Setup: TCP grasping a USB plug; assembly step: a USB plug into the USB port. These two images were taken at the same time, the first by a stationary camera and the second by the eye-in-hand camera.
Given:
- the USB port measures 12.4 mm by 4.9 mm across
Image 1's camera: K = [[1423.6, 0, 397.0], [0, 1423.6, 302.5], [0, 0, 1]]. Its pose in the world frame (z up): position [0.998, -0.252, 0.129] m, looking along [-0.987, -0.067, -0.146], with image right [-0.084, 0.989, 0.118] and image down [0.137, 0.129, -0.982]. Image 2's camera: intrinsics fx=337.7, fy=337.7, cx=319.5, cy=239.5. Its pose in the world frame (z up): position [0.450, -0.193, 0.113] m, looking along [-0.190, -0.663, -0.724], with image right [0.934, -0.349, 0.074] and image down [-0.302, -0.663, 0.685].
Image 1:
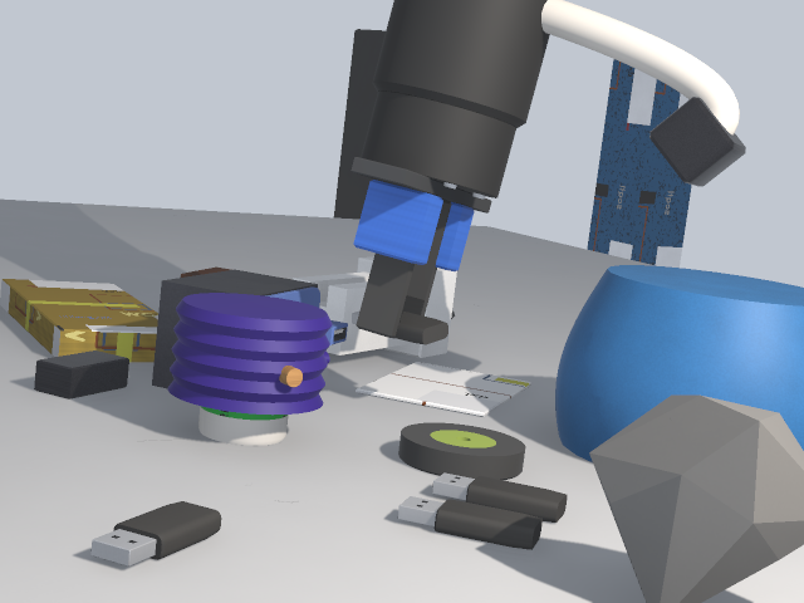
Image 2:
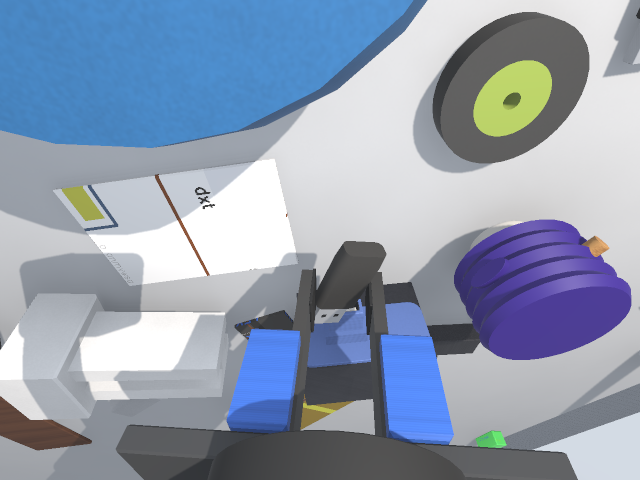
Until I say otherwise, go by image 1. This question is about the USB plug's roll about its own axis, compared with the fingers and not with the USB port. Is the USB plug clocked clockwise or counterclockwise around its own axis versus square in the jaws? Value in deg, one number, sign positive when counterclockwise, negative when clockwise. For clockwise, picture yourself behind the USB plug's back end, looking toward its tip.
19
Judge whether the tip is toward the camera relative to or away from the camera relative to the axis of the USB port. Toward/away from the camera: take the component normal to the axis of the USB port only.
Away
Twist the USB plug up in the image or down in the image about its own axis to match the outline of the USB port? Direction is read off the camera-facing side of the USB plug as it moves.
Up
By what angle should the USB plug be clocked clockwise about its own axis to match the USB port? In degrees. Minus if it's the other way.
10
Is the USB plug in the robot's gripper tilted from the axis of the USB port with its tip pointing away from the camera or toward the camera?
Away
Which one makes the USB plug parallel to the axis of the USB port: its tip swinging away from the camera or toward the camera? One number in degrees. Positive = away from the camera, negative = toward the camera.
-22
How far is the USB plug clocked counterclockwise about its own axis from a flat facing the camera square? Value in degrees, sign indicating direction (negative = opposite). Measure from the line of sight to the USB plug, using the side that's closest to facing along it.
22
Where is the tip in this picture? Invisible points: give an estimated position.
[361, 315]
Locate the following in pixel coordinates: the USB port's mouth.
[340, 334]
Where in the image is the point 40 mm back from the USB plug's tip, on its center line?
[432, 332]
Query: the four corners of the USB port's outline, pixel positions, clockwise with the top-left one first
[334, 330], [346, 326], [345, 338], [333, 341]
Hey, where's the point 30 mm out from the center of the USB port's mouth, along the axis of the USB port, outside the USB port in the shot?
[407, 346]
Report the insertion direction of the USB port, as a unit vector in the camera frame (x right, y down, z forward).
[-0.92, -0.16, 0.35]
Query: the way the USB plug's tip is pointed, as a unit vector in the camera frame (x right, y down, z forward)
[-0.72, -0.17, 0.67]
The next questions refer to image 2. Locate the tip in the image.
[323, 318]
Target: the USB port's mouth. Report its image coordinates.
[344, 307]
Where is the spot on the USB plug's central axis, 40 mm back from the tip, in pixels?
[363, 252]
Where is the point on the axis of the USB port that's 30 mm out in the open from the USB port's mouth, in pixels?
[343, 259]
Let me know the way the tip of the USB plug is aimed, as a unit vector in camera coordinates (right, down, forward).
[-0.31, 0.69, 0.65]
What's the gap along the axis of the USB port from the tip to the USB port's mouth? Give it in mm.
4.7 mm
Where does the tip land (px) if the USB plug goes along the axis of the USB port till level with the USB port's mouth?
[324, 324]
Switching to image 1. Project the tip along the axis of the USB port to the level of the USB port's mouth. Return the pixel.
[351, 313]
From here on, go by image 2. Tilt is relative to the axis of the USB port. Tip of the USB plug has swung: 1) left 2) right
1
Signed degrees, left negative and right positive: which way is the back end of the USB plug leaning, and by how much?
+22°
